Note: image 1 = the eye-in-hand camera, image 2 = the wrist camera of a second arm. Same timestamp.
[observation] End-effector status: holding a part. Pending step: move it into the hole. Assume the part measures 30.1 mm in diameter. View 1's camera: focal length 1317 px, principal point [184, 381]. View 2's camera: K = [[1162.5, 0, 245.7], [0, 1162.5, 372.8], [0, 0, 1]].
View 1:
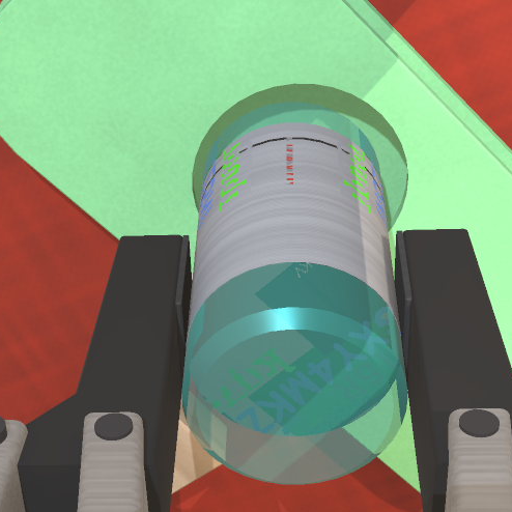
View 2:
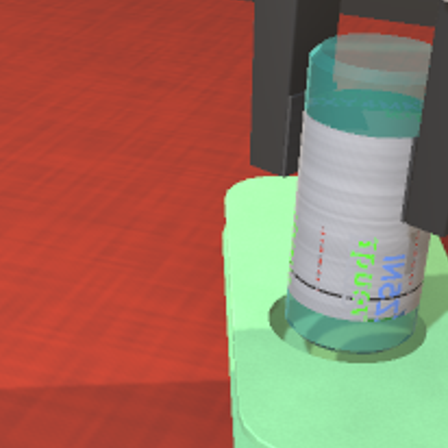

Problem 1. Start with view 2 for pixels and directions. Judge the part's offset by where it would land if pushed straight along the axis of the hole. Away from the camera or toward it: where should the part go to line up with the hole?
Away from it

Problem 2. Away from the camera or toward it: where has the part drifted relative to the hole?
Toward it

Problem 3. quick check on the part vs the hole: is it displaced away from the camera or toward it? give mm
toward the camera, 2 mm
